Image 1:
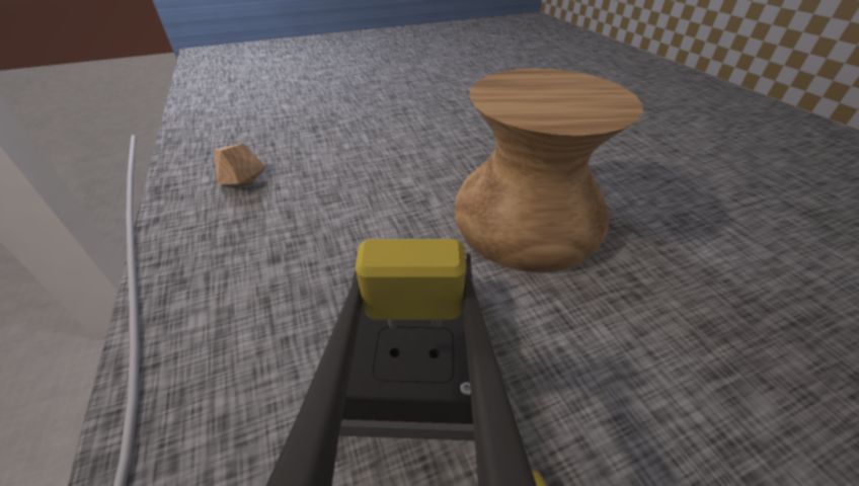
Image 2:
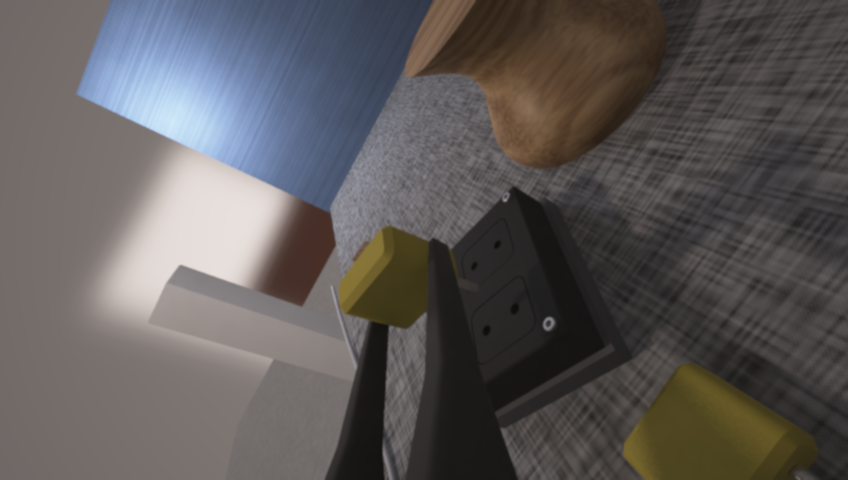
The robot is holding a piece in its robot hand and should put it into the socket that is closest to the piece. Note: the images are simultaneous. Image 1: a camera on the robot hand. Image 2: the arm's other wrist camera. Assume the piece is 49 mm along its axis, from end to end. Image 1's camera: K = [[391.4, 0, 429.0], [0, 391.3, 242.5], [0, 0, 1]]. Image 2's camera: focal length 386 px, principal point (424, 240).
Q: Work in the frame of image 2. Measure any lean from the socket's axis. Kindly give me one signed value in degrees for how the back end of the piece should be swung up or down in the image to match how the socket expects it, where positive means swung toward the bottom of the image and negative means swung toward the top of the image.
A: -4°
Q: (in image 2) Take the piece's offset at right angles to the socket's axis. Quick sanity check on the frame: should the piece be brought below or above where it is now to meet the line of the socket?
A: Below
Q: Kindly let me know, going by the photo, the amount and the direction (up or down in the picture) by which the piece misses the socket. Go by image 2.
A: Up, 0.7 mm
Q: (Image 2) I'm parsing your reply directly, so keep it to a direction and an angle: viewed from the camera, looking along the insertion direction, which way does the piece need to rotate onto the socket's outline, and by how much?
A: clockwise 2°
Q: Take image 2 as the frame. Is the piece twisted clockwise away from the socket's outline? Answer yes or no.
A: No
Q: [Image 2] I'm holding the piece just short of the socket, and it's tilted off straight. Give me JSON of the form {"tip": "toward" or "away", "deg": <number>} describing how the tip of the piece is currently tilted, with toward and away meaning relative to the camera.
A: {"tip": "away", "deg": 5}
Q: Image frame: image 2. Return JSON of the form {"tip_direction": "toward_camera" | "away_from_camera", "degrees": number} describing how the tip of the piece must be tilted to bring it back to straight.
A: {"tip_direction": "toward_camera", "degrees": 5}
